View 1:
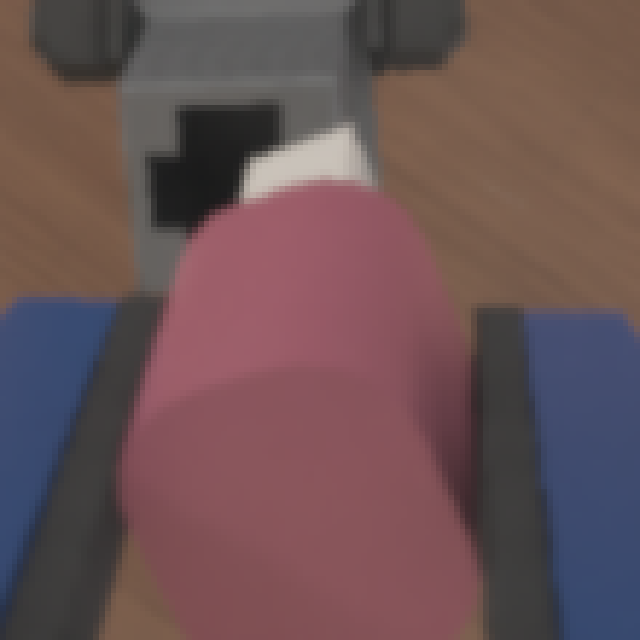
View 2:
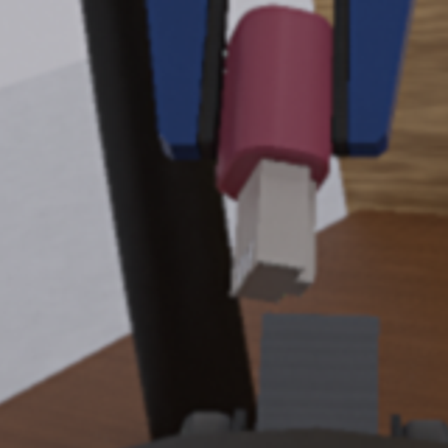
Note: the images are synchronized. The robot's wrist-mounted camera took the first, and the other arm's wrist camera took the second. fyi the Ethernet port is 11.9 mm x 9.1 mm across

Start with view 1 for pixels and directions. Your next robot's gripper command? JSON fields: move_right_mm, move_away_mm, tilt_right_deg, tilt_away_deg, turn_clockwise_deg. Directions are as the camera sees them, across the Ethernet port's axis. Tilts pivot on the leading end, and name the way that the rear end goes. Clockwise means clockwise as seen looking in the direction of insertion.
{"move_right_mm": -6.7, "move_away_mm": 1.7, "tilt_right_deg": 0, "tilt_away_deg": 0, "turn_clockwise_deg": 18}
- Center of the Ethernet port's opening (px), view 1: (234, 190)
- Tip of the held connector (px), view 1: (336, 224)
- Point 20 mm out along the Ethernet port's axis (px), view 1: (202, 313)
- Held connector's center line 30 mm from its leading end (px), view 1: (309, 451)
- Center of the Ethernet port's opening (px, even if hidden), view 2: (319, 336)
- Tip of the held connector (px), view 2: (267, 283)
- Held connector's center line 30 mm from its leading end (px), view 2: (277, 87)
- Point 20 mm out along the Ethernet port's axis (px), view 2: (323, 196)
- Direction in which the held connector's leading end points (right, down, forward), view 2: [-0.03, 0.82, -0.58]
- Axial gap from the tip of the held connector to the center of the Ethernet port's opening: 7.0 mm
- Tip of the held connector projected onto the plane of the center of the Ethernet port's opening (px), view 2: (265, 335)
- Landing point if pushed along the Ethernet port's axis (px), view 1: (340, 185)
